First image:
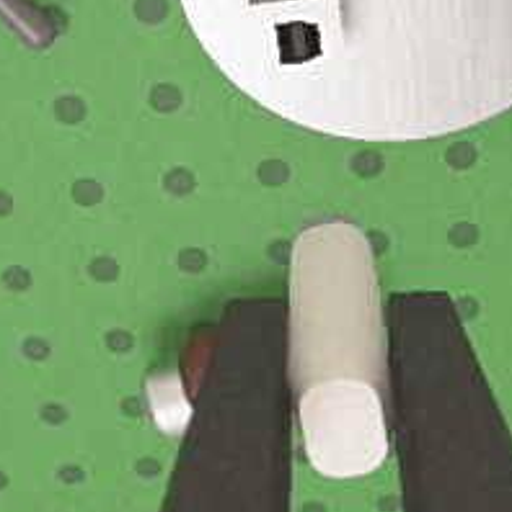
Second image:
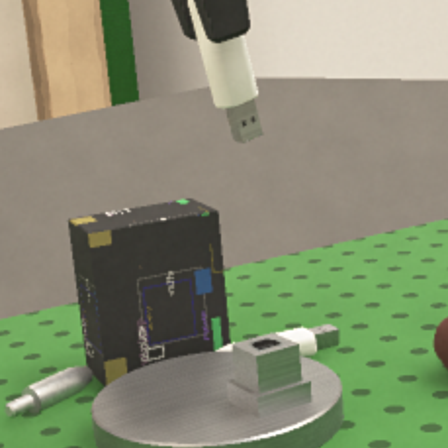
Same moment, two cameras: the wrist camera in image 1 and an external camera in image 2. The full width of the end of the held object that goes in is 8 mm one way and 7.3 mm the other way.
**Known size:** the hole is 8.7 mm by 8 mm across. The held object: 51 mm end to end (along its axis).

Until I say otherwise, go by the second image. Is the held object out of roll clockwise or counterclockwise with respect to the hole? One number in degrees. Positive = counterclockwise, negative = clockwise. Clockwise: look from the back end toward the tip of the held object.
+2.9

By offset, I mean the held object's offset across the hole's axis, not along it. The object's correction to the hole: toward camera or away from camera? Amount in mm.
Toward camera, 2 mm.

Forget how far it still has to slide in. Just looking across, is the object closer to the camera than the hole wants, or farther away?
farther away

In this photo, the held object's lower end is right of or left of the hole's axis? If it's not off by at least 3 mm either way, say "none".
none

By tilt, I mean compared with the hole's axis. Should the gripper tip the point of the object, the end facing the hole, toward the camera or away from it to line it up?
Toward the camera

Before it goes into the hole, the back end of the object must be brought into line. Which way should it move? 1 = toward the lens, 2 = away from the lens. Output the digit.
2

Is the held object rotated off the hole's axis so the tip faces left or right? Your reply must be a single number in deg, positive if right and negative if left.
+9.3

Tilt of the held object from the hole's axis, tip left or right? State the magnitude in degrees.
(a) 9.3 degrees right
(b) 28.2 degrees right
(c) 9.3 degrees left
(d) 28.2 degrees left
a
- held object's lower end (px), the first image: (333, 240)
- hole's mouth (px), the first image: (299, 42)
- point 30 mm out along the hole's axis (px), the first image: (305, 113)
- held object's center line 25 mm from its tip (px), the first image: (337, 317)
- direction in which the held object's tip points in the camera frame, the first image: [0.02, -0.46, 0.89]
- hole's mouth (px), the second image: (265, 344)
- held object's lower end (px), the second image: (246, 137)
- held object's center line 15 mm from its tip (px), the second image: (234, 92)
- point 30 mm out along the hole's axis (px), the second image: (257, 255)
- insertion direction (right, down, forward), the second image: [0.08, 0.96, 0.27]
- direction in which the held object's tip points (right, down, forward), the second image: [0.24, 0.90, 0.37]
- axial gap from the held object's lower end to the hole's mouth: 68 mm
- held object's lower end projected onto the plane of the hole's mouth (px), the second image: (264, 341)
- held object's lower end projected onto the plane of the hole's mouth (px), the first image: (312, 45)

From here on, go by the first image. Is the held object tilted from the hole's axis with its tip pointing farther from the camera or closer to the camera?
farther

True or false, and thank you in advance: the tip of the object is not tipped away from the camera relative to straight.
False
